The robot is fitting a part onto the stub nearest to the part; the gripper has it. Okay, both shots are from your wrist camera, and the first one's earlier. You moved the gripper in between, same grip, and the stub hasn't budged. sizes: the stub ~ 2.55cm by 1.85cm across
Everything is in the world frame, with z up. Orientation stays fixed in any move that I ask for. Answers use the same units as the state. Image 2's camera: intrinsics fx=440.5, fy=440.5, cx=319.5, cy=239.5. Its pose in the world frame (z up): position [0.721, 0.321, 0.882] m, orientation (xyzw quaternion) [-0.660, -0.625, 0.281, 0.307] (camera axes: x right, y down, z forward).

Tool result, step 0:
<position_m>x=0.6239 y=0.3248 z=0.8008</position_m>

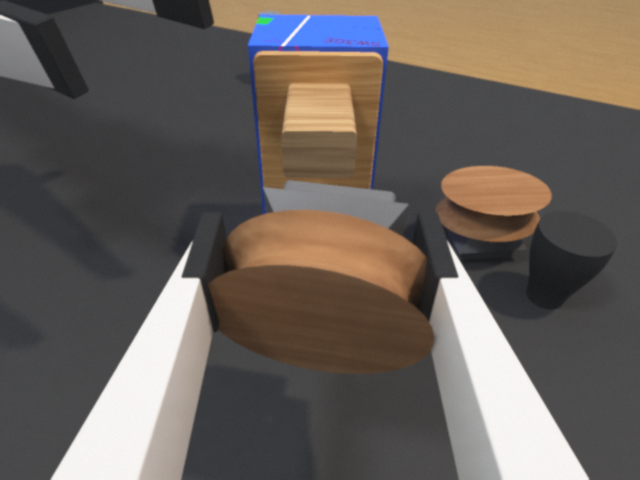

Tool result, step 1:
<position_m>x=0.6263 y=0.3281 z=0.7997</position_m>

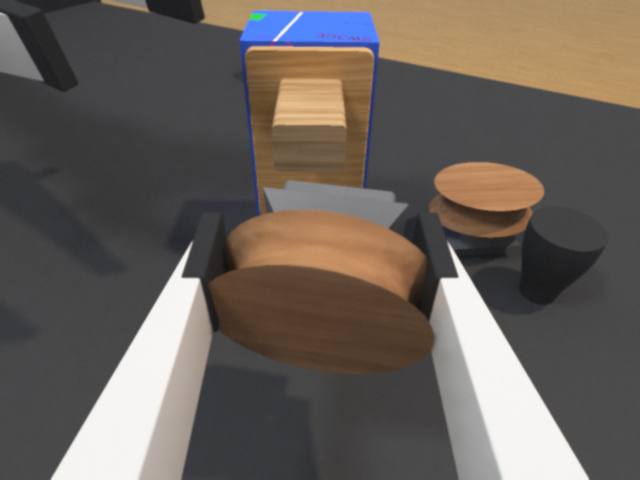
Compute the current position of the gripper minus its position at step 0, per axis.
x=0.0024 y=0.0033 z=-0.0011
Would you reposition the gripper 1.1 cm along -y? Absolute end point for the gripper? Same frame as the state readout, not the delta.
x=0.6263 y=0.3171 z=0.7997
